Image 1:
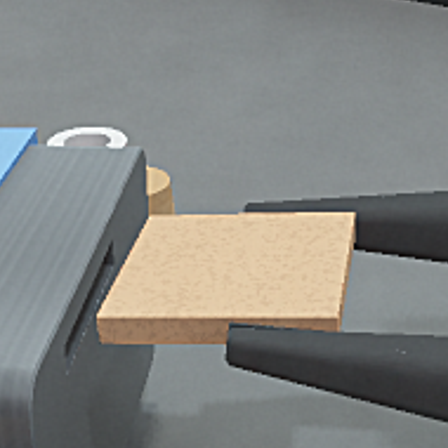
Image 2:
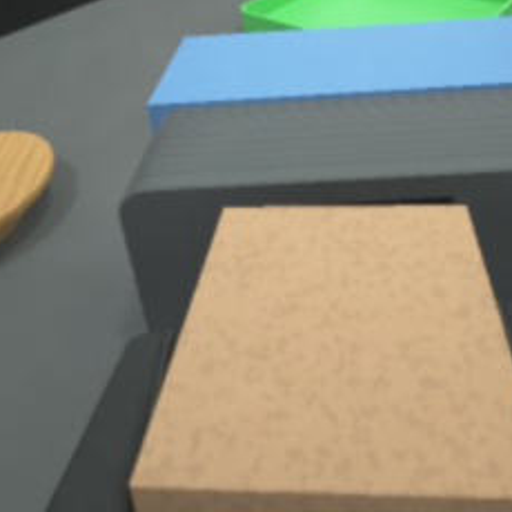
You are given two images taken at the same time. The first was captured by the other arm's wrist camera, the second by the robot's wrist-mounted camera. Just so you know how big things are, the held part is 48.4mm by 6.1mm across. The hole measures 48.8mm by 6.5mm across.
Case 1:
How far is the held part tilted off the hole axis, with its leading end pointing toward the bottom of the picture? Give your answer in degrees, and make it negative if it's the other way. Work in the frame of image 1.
+3
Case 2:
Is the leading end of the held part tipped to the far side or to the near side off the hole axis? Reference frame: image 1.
Far side
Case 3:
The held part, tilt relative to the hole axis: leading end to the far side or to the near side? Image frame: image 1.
Far side
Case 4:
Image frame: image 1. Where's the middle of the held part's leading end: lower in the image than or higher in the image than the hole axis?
Higher
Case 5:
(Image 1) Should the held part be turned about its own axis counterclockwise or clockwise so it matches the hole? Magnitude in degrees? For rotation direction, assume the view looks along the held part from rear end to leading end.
Counterclockwise, 1 degree
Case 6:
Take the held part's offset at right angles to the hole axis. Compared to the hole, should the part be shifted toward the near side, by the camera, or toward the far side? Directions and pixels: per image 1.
Toward the far side, 3.2 mm.
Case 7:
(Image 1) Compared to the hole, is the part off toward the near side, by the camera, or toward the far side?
Toward the near side, 3.2 mm.
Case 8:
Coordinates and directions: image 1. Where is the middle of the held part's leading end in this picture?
[126, 274]
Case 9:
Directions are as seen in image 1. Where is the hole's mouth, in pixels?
[91, 302]
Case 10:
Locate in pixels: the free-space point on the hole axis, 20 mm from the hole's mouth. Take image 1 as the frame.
[180, 306]
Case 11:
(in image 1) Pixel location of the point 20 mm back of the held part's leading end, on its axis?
[216, 274]
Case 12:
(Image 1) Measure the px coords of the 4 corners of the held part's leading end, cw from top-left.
[149, 215], [152, 240], [100, 343], [95, 316]
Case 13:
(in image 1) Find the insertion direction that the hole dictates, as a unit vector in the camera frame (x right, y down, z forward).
[-0.98, -0.07, 0.16]
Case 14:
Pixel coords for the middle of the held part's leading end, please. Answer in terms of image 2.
[343, 219]
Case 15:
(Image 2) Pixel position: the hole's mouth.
[343, 215]
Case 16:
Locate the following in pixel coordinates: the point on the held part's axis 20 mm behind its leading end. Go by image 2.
[341, 304]
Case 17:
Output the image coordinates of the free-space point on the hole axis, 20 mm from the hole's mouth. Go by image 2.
[347, 297]
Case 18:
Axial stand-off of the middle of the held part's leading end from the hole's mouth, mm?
8.3 mm
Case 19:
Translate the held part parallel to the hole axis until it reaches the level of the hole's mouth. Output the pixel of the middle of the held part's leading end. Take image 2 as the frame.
[342, 189]
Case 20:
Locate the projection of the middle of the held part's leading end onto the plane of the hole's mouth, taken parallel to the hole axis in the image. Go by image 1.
[89, 273]
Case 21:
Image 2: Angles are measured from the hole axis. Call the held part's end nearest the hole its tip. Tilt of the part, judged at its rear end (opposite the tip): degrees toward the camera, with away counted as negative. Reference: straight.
4°
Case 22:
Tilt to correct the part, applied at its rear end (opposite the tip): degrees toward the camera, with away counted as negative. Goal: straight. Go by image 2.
-4°
